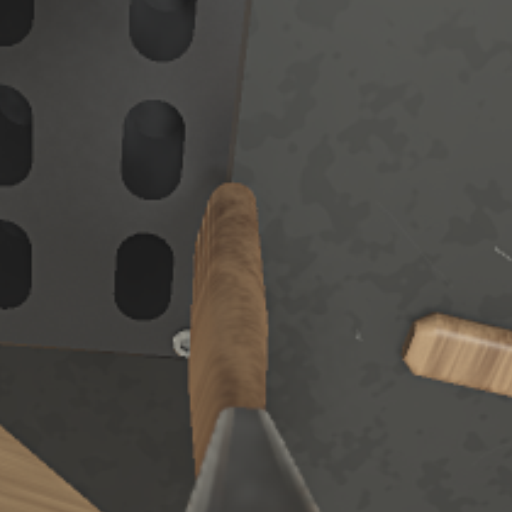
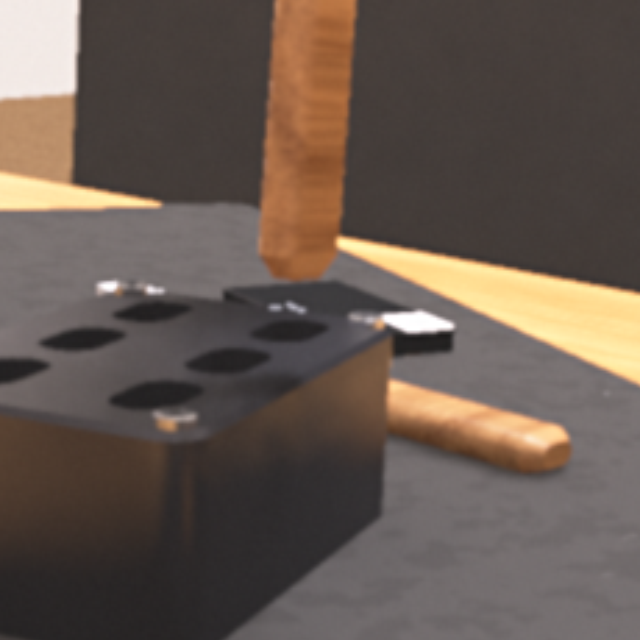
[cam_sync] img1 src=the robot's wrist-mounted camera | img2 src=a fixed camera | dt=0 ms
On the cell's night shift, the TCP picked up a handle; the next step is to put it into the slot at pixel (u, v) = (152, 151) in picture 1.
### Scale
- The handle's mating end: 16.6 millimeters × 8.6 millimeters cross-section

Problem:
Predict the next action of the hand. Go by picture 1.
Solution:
Tilt the handle's rear end 6° farther from the camera, pivoting on its leading end. Twist it 12° counterclockwise, as seen from its rear end. Move the handle 14.0 mm left and 6.0 mm closer to the camera. Then push it straight in.
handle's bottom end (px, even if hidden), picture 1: (225, 220)
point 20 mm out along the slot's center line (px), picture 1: (148, 191)
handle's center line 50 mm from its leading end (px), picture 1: (227, 326)
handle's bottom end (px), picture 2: (296, 277)
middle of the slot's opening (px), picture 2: (228, 360)
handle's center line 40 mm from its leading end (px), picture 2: (313, 40)
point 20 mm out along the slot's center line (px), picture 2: (233, 247)
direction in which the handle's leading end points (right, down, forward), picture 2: [-0.07, 1.00, 0.00]
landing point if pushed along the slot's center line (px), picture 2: (291, 378)
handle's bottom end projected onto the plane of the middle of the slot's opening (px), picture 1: (224, 184)
